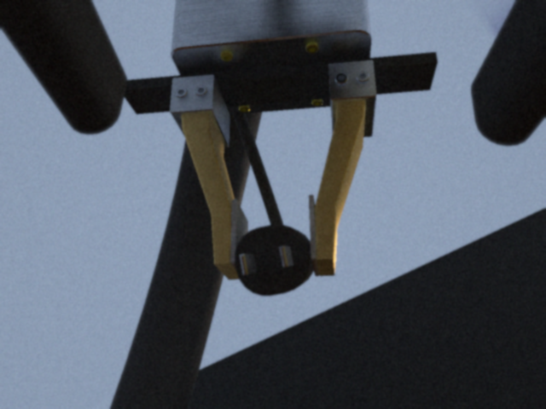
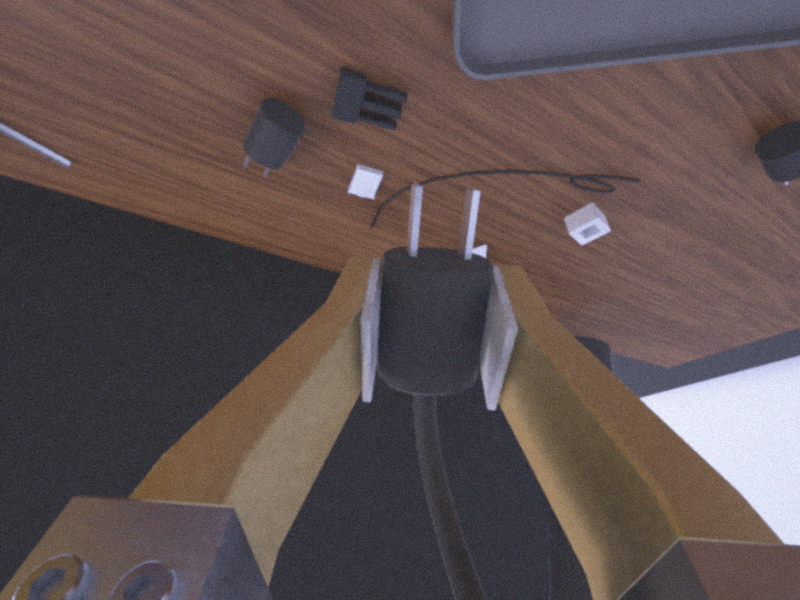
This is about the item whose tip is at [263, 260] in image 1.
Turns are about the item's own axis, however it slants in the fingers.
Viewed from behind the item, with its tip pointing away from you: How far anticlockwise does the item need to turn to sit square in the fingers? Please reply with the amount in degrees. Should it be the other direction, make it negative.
+8

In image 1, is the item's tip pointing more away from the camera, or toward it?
toward
